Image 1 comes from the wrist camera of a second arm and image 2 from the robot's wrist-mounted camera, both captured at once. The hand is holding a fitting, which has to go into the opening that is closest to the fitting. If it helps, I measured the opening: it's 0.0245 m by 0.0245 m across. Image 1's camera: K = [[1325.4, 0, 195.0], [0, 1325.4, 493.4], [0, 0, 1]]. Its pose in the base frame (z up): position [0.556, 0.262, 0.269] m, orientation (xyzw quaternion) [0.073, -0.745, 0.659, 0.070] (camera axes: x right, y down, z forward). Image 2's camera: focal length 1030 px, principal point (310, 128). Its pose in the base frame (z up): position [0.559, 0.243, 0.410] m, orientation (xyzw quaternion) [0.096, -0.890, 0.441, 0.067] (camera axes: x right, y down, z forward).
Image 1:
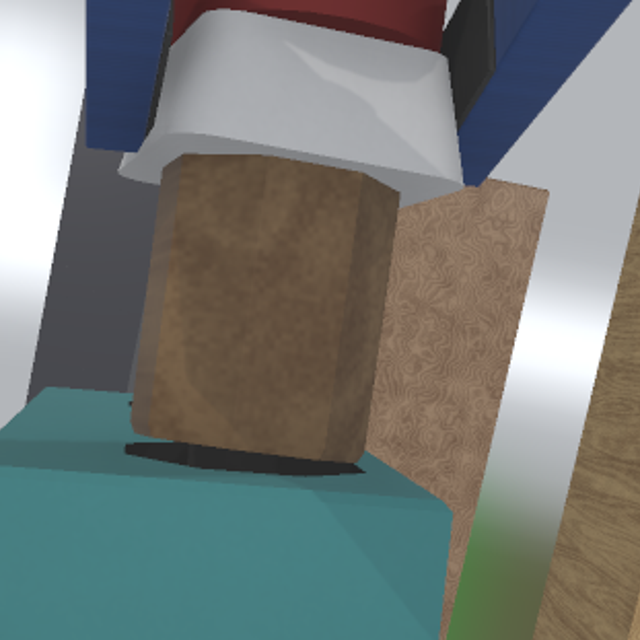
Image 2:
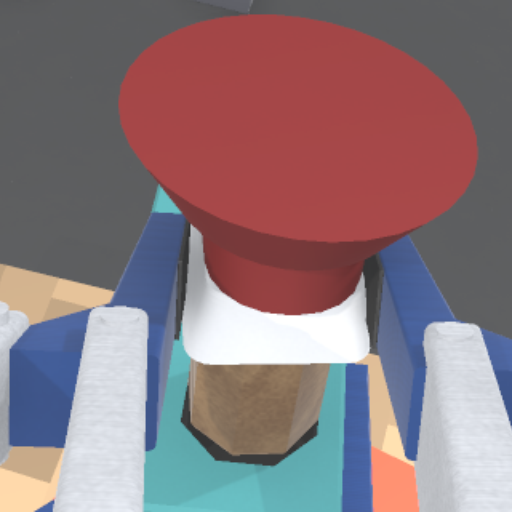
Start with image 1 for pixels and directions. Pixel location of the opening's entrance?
(242, 457)
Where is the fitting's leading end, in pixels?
(244, 448)
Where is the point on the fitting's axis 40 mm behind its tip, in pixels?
(296, 56)
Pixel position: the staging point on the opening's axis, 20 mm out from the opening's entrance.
(259, 263)
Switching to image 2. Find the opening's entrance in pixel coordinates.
(251, 404)
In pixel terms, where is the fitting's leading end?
(251, 404)
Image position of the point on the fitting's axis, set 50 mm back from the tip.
(287, 186)
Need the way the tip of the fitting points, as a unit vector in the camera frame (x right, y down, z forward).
[-0.14, 0.82, 0.56]
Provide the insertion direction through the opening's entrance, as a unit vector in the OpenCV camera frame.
[-0.09, 0.78, 0.62]
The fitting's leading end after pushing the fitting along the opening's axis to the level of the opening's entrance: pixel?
(251, 408)
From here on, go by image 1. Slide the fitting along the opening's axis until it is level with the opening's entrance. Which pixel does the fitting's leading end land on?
(243, 458)
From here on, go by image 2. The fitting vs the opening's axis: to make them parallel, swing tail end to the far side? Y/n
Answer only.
no
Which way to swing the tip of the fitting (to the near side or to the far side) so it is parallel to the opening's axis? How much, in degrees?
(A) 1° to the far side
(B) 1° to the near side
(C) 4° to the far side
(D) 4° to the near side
C
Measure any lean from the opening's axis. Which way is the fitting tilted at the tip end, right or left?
Left
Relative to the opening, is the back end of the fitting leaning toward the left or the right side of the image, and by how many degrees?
Toward the right side, 3 degrees
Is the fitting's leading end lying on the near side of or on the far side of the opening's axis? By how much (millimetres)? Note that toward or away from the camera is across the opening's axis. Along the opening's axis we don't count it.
near side, 0.8 mm
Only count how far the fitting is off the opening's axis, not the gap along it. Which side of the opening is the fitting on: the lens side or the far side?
the lens side
